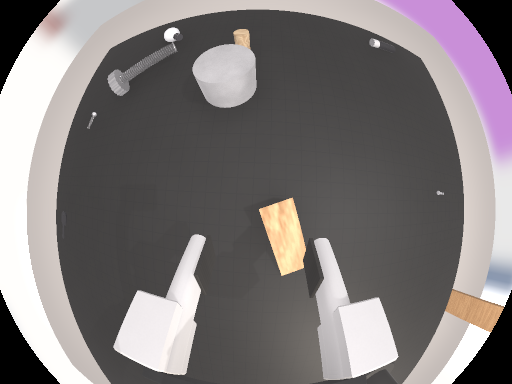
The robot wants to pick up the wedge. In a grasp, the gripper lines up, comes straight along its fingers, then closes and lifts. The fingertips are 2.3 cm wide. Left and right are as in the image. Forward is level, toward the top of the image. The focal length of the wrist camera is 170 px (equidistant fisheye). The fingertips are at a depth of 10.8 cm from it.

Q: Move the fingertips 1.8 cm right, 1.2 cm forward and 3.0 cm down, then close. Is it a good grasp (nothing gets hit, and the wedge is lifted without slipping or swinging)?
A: No

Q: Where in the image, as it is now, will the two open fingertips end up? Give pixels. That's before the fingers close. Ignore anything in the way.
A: [243, 225] and [316, 226]
